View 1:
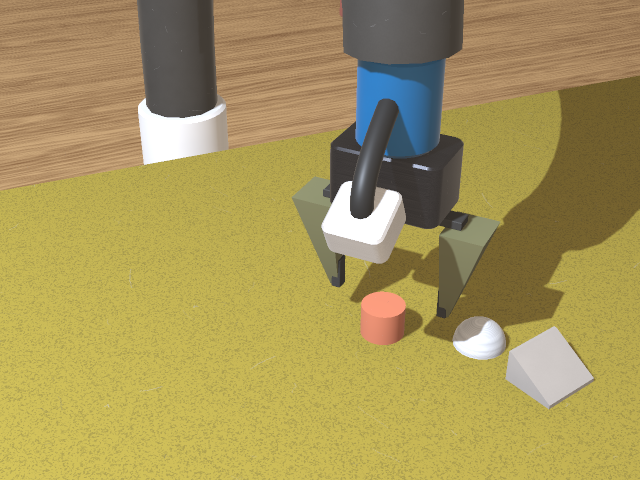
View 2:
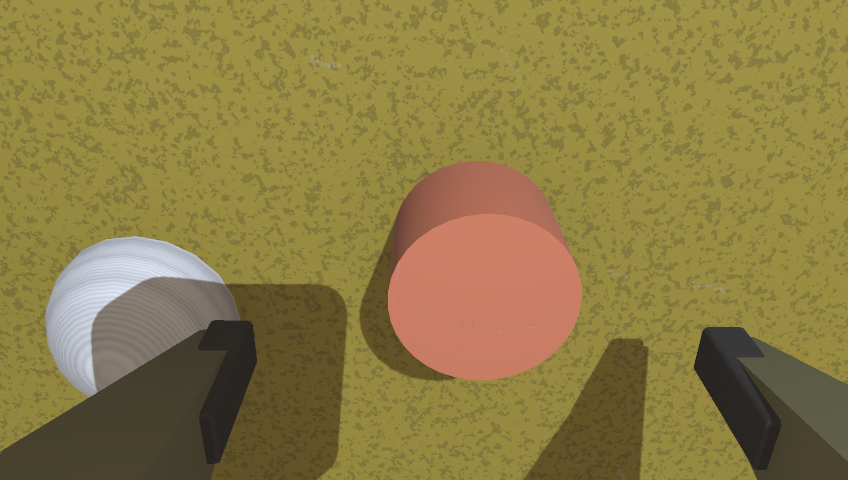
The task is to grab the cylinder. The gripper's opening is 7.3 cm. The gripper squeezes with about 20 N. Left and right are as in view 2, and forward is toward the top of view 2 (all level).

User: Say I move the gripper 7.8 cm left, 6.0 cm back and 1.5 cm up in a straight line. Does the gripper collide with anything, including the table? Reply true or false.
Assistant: false
